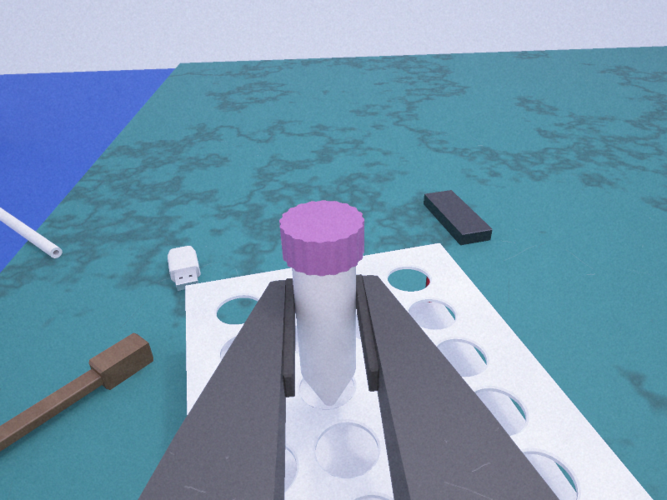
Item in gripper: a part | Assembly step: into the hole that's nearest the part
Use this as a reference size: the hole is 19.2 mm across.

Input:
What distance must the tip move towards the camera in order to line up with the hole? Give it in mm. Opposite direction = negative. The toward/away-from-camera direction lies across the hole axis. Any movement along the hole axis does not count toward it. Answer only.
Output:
-8.0

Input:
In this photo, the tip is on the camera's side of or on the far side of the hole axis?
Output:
Camera's side

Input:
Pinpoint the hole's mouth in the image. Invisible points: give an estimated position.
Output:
x=326, y=385

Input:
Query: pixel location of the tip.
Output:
x=329, y=400

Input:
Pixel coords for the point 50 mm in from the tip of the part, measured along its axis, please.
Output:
x=324, y=278

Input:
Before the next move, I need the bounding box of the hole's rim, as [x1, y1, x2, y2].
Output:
[299, 364, 354, 407]

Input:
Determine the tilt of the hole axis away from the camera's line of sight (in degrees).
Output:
42°

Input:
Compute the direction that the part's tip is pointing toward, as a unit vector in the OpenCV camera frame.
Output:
[0.02, 0.84, 0.55]

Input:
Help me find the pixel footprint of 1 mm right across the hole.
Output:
2.9

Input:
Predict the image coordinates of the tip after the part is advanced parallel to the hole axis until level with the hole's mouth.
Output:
x=329, y=403
